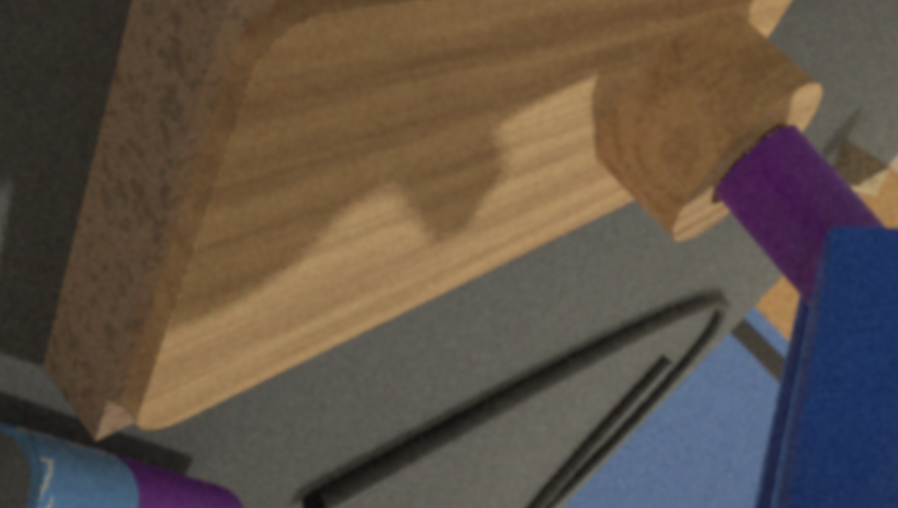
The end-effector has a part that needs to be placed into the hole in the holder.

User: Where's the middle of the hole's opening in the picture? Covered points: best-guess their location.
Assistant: [750, 163]
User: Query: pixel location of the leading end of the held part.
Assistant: [755, 158]
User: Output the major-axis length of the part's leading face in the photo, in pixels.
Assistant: 106 px
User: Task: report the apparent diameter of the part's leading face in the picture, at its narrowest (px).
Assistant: 23 px
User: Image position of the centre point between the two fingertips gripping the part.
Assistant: [878, 259]
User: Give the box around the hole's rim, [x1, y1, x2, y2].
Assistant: [711, 122, 788, 203]
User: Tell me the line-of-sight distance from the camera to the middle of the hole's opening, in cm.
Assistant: 12.5 cm
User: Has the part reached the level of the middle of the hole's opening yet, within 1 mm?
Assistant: yes
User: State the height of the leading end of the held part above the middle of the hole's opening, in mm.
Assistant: 0.8 mm
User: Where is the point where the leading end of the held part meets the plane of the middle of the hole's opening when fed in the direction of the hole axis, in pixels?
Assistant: [750, 154]
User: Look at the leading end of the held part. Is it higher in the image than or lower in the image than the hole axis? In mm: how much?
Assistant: higher, 0.9 mm
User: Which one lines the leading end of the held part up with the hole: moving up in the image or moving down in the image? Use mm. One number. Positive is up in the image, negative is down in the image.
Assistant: -0.9
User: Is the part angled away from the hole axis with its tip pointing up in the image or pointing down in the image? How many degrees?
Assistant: up, 6°
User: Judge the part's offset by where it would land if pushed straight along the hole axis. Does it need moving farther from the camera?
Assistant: Yes.
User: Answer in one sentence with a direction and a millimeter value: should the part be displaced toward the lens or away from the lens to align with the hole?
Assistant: It should be displaced 3.2 mm away from the lens.
